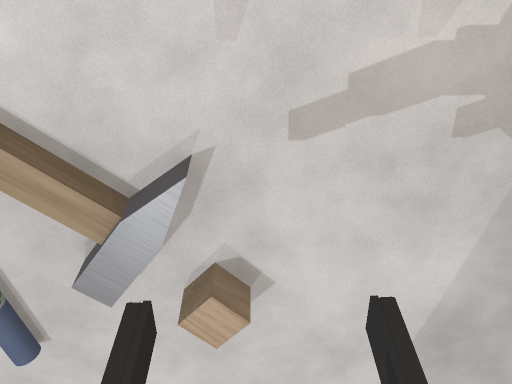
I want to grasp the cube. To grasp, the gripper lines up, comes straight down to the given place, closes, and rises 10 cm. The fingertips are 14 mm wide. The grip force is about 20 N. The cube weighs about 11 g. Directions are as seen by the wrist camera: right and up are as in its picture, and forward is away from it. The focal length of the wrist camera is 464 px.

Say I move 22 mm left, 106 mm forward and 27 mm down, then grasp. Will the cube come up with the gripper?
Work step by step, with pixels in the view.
Open fingertips: [157, 314] and [277, 311]
Their height above the table: 19 mm
Way in: clear.
The fingers overlap it by 7 mm from their tips.
Width at the pads: 36 mm
Once gripped, the pads press on it head-on.
Weight: about 11 g
Center of mass: [215, 305], 0 mm horizontally from the middle of where it's gripped
The pads can hold that.
Answer: Yes

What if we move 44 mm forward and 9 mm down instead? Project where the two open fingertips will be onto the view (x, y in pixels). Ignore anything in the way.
[178, 308] and [340, 304]
